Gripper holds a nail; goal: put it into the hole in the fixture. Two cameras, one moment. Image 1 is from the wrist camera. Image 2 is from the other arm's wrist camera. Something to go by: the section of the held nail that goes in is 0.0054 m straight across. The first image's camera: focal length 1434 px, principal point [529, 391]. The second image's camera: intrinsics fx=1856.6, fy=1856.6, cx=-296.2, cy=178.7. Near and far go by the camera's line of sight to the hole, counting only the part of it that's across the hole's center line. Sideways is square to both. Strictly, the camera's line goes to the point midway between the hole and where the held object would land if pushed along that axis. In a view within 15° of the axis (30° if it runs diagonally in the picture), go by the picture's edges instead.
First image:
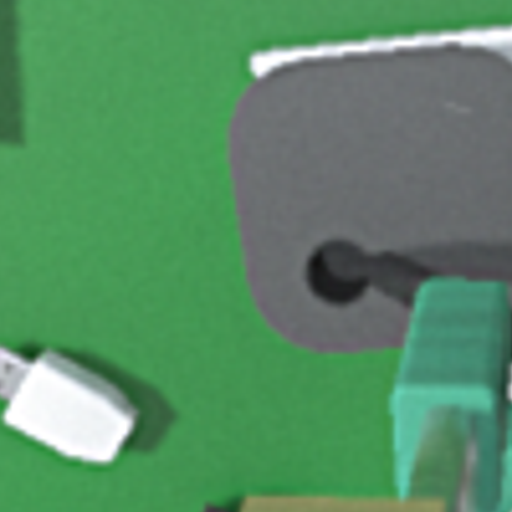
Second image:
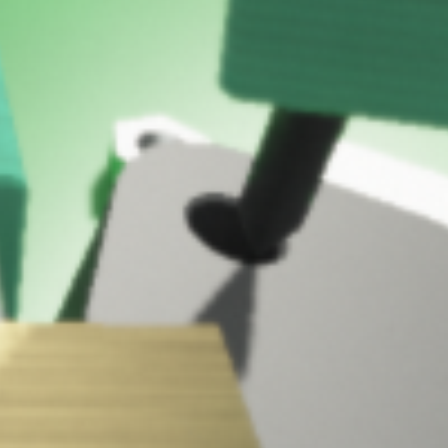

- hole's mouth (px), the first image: [340, 273]
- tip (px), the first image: [360, 258]
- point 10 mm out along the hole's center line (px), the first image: [334, 285]
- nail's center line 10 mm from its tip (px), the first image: [393, 275]
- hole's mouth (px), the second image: [236, 228]
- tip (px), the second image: [254, 252]
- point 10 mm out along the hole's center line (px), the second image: [282, 138]
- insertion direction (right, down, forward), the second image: [-0.20, 0.76, 0.62]
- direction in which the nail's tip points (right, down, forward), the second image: [0.09, 0.47, 0.88]
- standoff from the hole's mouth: 0 mm
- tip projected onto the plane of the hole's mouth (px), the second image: [253, 255]
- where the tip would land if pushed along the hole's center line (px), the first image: [360, 258]
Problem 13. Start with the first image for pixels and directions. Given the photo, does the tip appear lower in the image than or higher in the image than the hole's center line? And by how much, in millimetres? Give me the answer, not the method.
2 mm higher
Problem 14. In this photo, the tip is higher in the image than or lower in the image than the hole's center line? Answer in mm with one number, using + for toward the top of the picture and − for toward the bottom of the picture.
+2
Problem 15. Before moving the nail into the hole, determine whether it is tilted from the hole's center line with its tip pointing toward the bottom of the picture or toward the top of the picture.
up
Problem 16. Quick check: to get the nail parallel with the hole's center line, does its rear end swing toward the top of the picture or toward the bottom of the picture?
up
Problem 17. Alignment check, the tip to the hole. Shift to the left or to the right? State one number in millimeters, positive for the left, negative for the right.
+3
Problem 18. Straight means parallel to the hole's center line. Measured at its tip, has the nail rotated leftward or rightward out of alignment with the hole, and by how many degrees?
Leftward, 27°
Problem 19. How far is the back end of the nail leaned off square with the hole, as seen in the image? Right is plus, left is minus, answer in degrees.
27°
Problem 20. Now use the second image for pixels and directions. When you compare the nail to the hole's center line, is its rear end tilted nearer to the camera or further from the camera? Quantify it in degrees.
28° nearer
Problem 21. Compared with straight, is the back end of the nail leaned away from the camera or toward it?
Toward the camera
